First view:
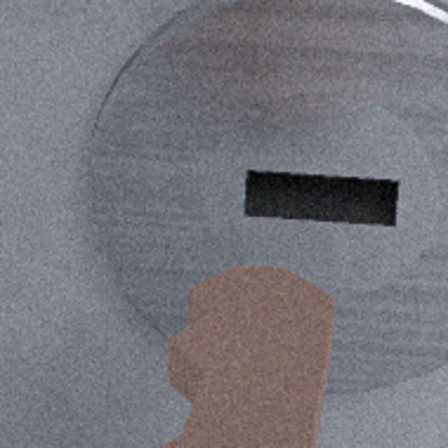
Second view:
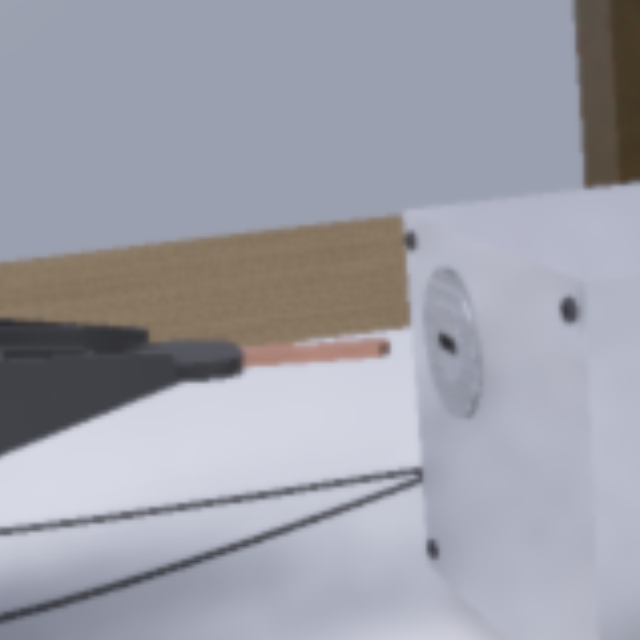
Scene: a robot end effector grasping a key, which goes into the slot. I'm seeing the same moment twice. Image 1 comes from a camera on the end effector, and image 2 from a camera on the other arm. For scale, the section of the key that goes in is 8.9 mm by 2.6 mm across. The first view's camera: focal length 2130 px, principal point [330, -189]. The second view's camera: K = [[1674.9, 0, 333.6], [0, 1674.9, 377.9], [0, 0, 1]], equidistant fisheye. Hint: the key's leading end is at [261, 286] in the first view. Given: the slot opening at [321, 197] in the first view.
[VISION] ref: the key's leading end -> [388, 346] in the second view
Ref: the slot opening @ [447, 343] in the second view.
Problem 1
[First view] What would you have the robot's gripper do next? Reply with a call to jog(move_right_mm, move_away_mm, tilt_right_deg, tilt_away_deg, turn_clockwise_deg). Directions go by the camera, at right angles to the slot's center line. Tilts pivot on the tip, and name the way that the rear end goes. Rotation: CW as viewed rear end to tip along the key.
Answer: jog(3.1, 0.3, 3, 4, 2)
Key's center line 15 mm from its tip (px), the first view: [229, 431]
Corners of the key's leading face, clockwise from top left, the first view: [238, 264], [284, 267], [283, 307], [238, 304]
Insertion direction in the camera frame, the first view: [0.03, -0.34, 0.94]
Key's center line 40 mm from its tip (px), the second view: [184, 360]
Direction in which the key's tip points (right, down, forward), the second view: [0.97, -0.07, 0.21]
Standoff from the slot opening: 11.1 mm
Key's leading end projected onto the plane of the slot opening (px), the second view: [442, 338]
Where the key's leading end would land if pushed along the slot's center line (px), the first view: [271, 188]
